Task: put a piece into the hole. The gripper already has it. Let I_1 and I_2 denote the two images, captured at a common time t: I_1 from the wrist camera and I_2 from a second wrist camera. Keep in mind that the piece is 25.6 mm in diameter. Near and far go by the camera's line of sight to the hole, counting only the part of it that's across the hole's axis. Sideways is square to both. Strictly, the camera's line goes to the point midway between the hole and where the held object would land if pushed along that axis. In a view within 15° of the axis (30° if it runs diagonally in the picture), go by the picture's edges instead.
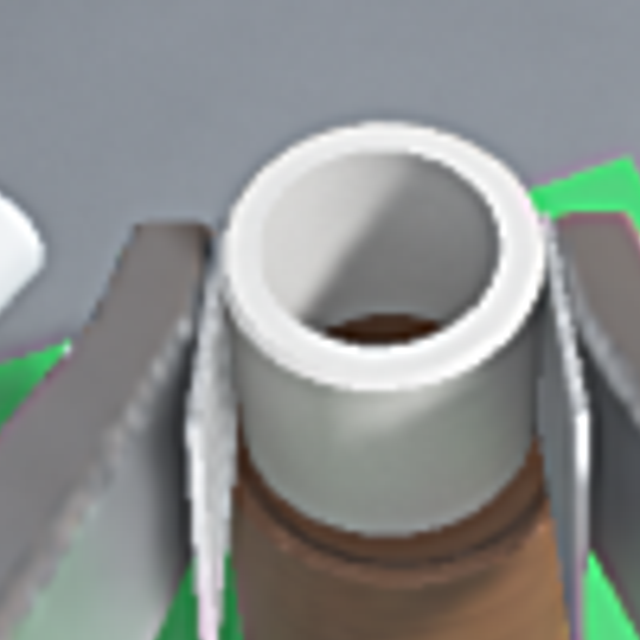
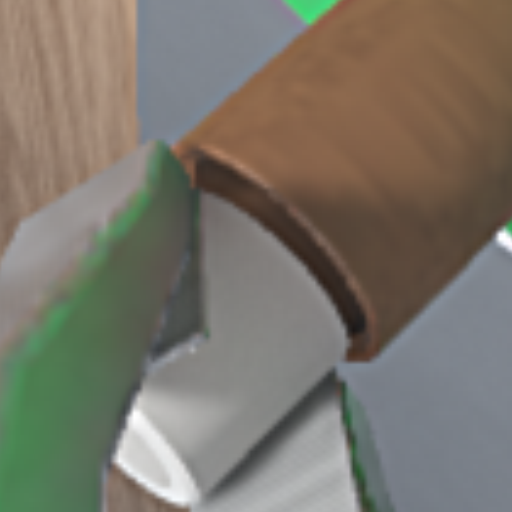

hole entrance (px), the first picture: x=401, y=417
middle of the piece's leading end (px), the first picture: x=389, y=404
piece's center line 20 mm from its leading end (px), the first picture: x=381, y=276
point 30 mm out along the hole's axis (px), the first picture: x=397, y=215
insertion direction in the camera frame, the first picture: [-0.01, 0.73, 0.68]
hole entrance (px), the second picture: x=268, y=257
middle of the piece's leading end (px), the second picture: x=260, y=275
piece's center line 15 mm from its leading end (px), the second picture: x=166, y=367
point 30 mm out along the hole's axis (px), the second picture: x=72, y=437
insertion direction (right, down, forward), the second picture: [0.69, -0.58, 0.43]
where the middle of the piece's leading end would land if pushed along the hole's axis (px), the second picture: x=273, y=263
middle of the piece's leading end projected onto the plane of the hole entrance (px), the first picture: x=389, y=417

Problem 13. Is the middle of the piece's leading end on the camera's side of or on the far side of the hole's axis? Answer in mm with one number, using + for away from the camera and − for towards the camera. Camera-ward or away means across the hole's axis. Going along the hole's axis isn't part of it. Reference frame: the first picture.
0
